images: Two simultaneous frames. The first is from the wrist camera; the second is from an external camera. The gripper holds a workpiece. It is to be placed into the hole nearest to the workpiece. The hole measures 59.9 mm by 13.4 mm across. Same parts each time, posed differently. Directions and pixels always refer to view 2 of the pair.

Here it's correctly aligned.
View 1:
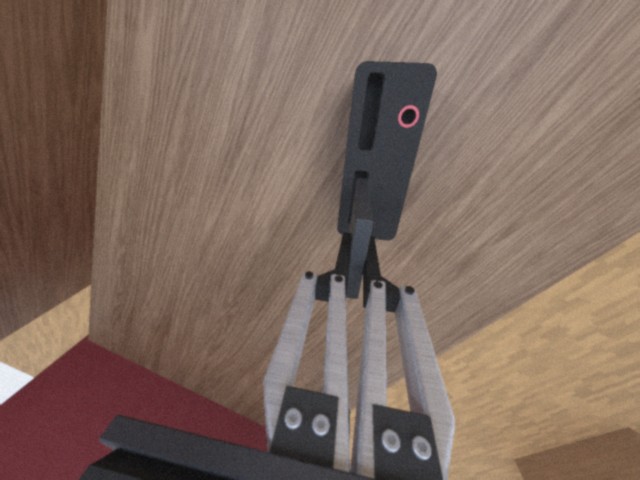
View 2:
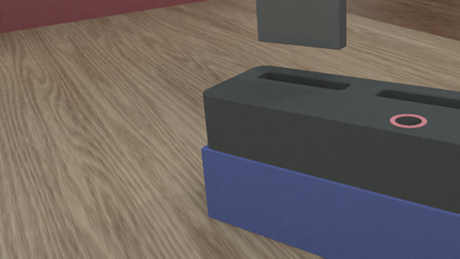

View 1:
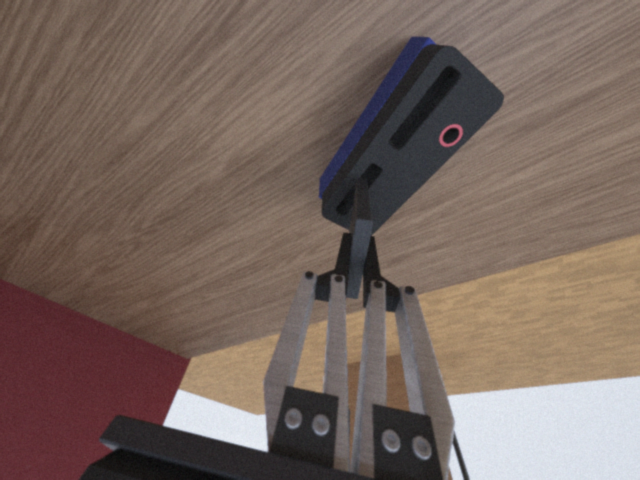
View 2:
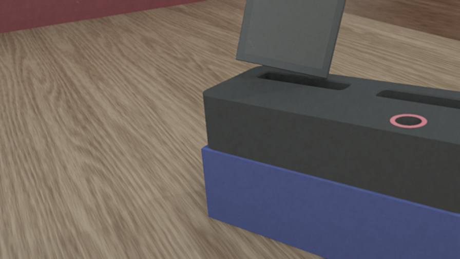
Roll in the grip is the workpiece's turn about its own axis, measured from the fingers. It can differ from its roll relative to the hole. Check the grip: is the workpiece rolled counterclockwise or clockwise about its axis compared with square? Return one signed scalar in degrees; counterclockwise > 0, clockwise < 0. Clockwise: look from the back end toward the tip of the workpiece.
0
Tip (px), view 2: (281, 68)
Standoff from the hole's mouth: 8.2 mm
